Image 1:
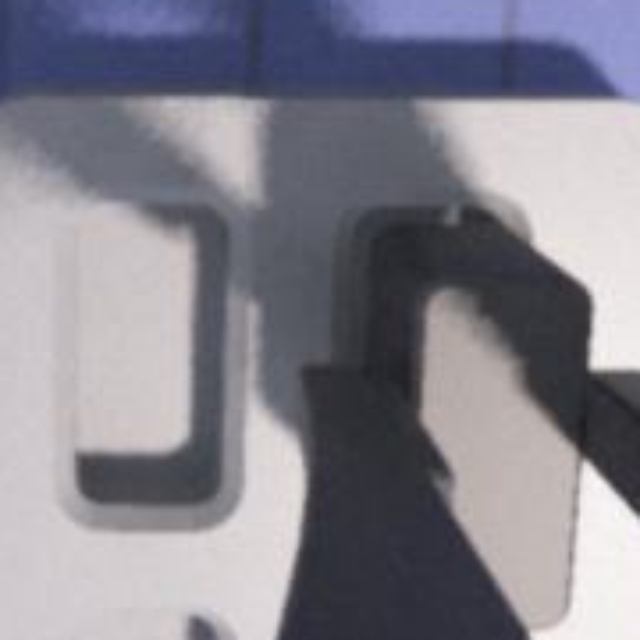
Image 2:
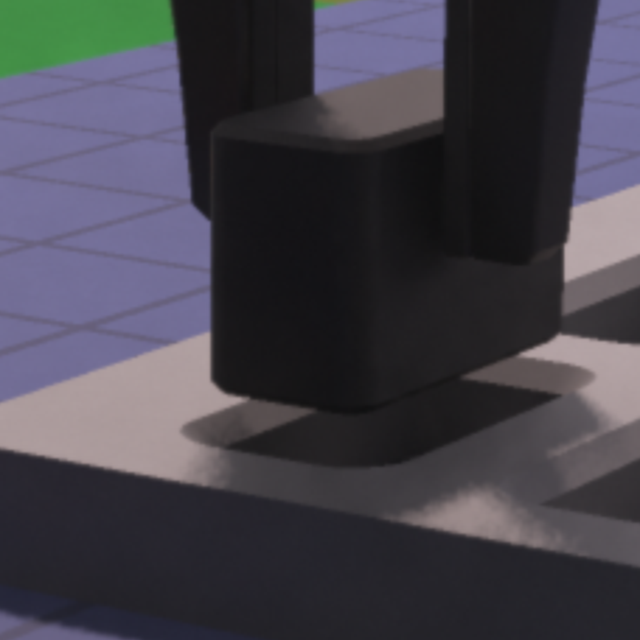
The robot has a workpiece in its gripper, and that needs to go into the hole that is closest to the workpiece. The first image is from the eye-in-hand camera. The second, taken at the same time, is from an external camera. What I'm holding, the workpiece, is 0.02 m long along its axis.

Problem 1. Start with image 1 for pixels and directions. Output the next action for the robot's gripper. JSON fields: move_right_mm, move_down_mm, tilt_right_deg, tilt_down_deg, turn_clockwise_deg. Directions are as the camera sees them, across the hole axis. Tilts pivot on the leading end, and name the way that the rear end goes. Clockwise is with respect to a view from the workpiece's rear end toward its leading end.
{"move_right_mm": -0.2, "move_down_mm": 0.1, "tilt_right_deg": 0, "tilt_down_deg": 0, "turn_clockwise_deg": 0}

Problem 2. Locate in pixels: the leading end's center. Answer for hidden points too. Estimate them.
[436, 377]

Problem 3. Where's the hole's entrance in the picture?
[427, 367]

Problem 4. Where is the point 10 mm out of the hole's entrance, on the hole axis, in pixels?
[453, 403]

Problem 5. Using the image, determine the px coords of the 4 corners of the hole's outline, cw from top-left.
[356, 209], [515, 211], [494, 518], [343, 516]

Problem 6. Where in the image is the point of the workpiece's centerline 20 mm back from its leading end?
[496, 460]

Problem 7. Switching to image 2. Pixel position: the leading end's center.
[391, 364]

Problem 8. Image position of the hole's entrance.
[394, 402]

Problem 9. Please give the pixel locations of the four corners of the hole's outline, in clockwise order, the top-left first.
[189, 433], [419, 347], [585, 373], [365, 465]

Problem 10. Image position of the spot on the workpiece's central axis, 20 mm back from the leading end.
[394, 106]

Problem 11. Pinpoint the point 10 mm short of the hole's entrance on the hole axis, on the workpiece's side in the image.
[395, 275]

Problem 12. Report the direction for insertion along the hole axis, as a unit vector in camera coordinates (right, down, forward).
[-0.01, 0.98, 0.22]

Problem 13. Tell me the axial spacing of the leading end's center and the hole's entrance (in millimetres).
3.0 mm

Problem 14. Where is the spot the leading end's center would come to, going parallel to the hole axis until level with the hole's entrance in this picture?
[391, 402]

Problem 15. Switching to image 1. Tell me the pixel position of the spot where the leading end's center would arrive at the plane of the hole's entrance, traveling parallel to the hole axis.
[429, 366]
